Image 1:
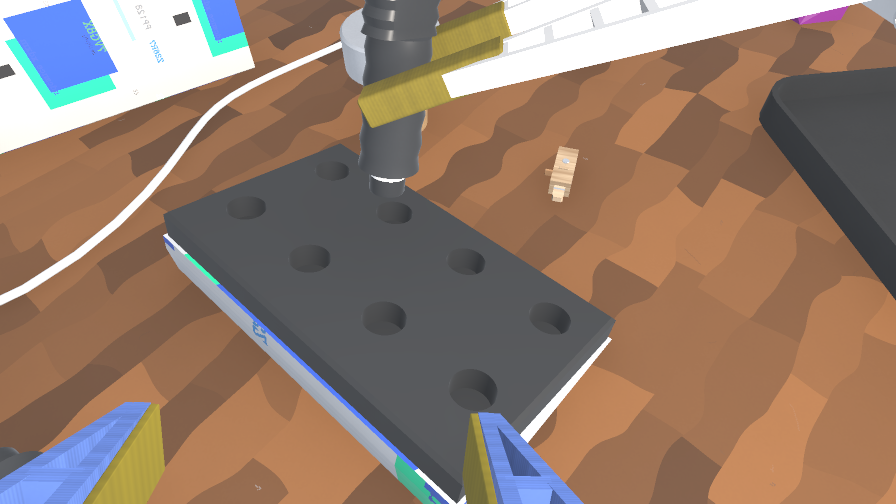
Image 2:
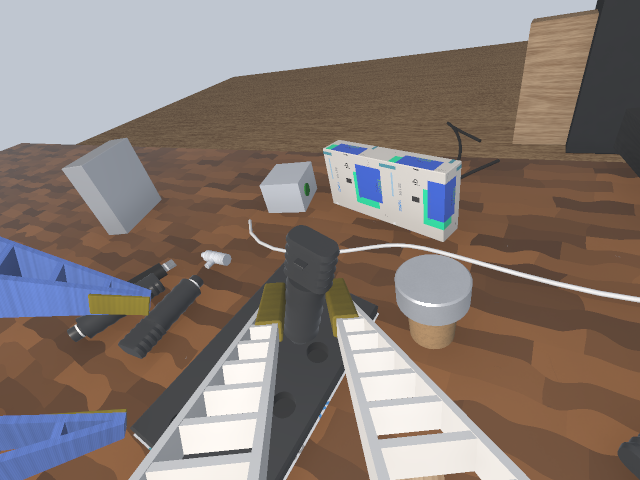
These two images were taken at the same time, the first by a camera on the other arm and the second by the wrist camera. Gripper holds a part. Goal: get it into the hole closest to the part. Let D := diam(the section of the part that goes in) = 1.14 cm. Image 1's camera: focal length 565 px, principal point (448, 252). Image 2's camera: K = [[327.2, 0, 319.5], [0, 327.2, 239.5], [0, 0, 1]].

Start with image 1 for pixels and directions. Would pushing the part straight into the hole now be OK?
Not yet. Tilt the part's back end 7 degrees toward the viewer, pivoting on its leading end. Shift the part 0.0033 m to the right and 0.0091 m away from the viewer. Then guide it straight in.

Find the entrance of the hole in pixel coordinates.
(394, 212)

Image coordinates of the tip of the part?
(386, 189)

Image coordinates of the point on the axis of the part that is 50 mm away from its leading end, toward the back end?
(400, 28)

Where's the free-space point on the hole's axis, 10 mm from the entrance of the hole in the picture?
(396, 189)

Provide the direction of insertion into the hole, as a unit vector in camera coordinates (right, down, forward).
[-0.13, 0.75, 0.65]

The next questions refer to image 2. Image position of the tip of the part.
(299, 335)

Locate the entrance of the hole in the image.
(317, 352)

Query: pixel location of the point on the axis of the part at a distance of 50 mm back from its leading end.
(308, 274)

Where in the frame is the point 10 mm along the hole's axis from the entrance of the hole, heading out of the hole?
(317, 343)

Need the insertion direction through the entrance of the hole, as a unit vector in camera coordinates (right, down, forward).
[0.01, 0.73, 0.69]

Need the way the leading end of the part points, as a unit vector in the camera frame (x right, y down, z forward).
[-0.12, 0.73, 0.67]

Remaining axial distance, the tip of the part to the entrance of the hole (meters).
0.0159 m

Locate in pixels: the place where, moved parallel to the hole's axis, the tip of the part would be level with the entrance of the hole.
(301, 349)

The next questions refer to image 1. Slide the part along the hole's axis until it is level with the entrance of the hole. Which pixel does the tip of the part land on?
(383, 227)

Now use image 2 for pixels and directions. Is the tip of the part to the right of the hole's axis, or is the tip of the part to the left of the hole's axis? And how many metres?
left, 0.0094 m

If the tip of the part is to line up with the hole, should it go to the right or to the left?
right
